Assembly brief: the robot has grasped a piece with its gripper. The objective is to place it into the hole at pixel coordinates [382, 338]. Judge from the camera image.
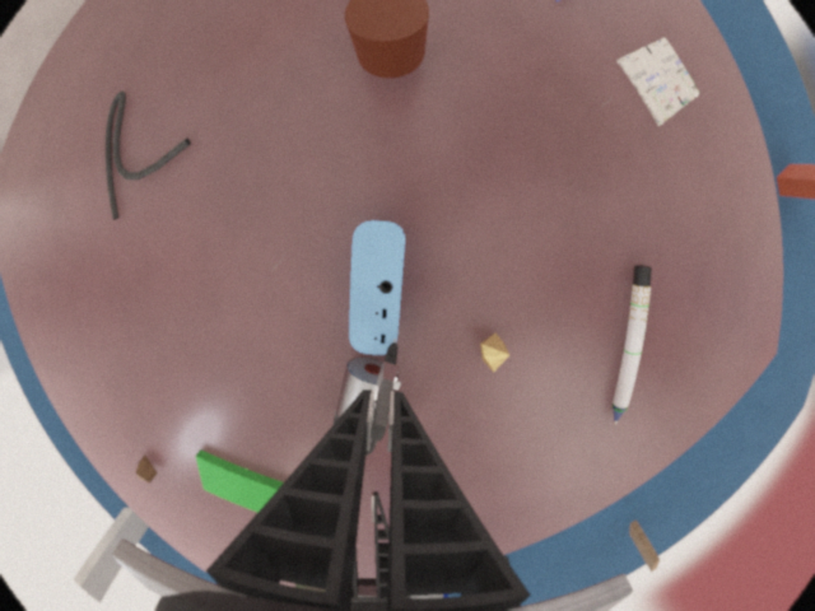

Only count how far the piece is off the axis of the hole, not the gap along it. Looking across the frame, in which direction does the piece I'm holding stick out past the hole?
To the right.
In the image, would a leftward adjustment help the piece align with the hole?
Yes
